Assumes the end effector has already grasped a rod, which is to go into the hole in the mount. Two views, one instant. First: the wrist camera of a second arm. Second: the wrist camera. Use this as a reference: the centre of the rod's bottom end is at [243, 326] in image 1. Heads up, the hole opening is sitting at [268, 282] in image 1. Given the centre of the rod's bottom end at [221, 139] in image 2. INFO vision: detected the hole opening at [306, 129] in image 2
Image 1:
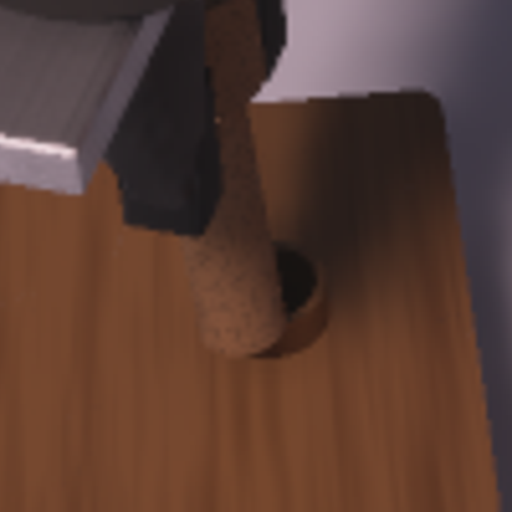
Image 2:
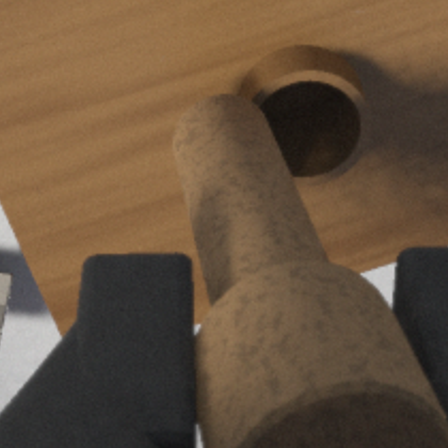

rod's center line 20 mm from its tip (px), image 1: [219, 206]
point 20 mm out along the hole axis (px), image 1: [255, 177]
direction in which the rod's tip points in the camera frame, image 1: [0.09, 0.76, 0.65]
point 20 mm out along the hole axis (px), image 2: [329, 234]
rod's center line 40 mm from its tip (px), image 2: [297, 363]
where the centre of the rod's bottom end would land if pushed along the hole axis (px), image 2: [220, 129]
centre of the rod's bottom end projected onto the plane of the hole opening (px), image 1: [244, 338]
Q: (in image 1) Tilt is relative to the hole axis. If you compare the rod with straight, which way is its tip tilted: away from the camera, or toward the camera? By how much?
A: Toward the camera, 8 degrees
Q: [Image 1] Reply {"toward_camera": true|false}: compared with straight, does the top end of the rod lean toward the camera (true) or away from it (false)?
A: {"toward_camera": false}
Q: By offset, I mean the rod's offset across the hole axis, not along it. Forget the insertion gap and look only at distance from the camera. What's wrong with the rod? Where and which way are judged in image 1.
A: Too close to the camera.
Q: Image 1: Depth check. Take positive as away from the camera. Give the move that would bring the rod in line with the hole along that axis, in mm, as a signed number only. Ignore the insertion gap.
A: +9.3
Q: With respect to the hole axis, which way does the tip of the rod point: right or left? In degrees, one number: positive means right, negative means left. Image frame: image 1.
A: 3
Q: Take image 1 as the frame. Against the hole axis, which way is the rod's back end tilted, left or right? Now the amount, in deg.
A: left, 3°
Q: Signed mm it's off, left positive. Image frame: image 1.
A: 4.1 mm
